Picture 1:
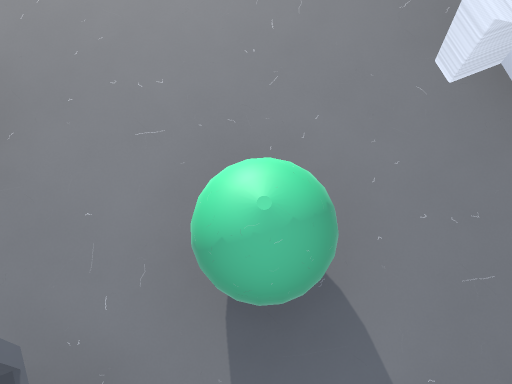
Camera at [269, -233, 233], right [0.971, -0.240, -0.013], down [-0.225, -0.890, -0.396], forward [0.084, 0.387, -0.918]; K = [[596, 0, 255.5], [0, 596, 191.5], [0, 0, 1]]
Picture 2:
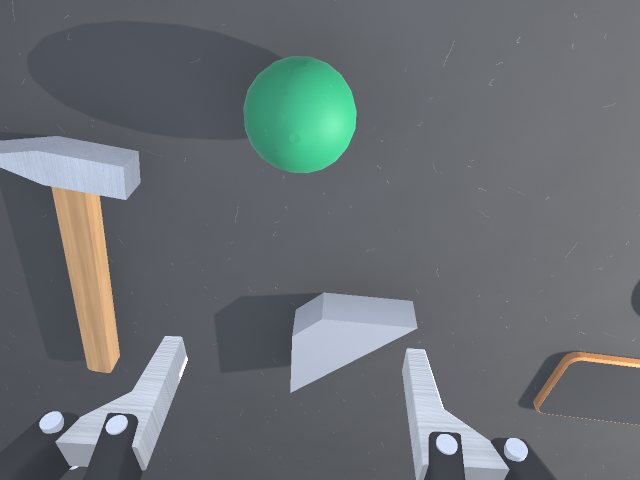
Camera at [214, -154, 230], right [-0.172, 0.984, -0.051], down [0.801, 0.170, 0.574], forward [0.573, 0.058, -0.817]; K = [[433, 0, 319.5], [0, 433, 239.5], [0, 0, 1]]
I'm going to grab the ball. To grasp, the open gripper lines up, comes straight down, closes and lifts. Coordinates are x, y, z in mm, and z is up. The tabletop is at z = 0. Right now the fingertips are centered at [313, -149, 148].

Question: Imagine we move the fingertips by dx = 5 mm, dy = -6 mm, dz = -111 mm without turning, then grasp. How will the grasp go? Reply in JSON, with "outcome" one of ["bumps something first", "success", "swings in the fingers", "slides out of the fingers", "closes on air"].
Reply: {"outcome": "closes on air"}
